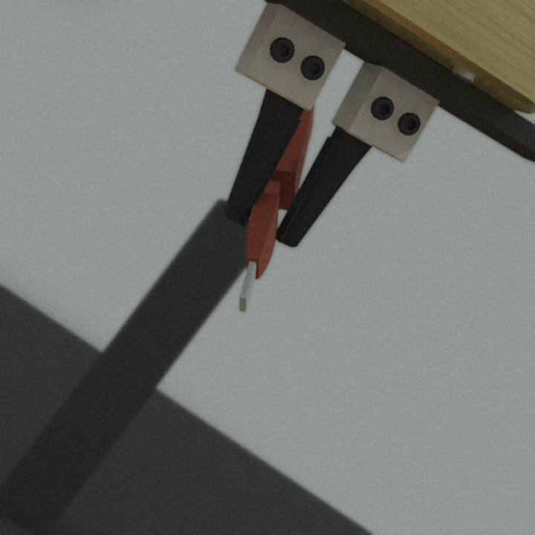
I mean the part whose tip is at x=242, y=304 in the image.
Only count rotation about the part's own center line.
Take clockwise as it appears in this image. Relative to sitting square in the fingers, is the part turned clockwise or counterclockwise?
counterclockwise
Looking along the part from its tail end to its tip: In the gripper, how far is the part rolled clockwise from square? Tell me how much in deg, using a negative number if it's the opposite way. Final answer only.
32
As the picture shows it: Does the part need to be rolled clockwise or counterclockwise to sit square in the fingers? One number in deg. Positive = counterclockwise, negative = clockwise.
-32
